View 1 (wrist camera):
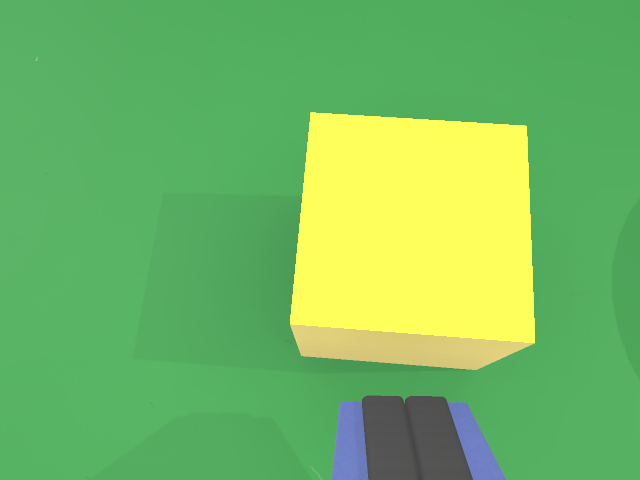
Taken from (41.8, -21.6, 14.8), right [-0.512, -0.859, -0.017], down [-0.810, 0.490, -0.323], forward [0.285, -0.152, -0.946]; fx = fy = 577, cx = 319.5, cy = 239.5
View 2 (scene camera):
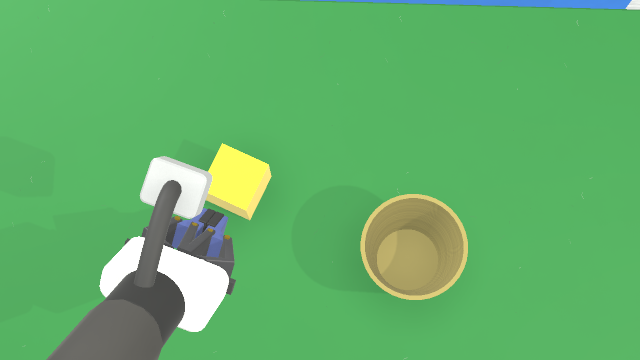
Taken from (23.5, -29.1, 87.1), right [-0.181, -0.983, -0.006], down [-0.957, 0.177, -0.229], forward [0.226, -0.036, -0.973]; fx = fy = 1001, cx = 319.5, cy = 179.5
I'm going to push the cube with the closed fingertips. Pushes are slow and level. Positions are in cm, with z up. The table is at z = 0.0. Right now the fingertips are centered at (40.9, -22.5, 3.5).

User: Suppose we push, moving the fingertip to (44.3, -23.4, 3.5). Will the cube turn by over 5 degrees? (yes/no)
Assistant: yes
